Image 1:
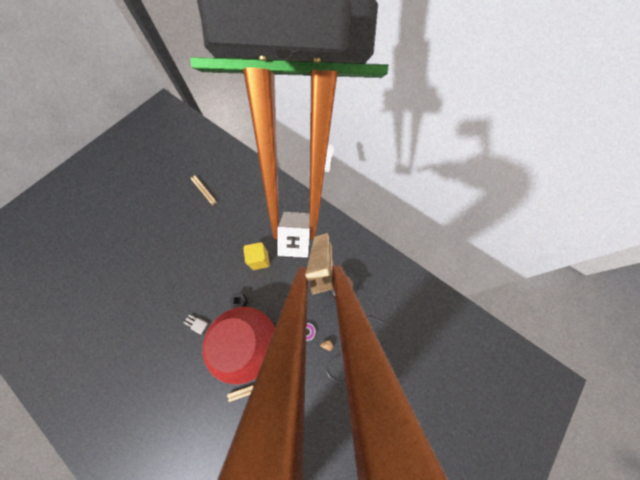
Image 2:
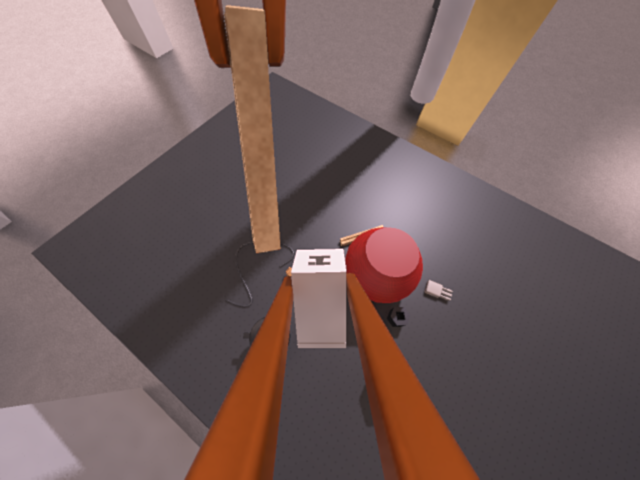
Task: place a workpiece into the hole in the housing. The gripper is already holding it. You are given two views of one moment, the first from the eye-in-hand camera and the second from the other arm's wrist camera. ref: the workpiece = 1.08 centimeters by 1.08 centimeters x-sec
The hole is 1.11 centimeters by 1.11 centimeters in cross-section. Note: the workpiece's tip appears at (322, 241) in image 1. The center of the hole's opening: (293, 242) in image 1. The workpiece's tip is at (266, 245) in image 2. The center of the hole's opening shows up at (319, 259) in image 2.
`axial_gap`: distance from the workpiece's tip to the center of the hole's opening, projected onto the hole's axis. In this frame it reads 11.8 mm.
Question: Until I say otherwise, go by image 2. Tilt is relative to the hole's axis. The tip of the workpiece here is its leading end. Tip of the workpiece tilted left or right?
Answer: Left
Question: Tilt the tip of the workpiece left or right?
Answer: Right
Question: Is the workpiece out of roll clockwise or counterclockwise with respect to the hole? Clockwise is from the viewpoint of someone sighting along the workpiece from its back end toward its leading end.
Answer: Counterclockwise
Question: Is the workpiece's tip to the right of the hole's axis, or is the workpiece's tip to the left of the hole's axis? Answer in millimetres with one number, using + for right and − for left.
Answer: -24.8
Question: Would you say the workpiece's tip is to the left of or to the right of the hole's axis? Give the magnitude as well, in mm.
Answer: 24.8 mm left
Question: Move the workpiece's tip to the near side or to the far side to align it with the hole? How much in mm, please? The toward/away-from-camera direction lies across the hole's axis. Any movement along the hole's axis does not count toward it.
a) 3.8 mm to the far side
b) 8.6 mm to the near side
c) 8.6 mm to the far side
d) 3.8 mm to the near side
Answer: a
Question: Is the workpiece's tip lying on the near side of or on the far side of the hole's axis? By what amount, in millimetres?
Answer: 3.8 mm to the near side
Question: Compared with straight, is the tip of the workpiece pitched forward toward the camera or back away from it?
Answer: The tip is pitched back away from the camera.
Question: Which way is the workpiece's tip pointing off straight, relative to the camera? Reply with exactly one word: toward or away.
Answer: away
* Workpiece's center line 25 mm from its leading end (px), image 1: (322, 249)
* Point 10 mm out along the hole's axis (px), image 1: (292, 247)
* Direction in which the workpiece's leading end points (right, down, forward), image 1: [0.03, -0.23, 0.97]
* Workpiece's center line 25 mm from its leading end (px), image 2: (261, 194)
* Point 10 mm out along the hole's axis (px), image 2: (318, 241)
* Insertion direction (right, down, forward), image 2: [0.04, 0.93, 0.37]
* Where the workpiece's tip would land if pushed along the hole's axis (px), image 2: (269, 267)
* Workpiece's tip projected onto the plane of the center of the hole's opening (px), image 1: (322, 235)
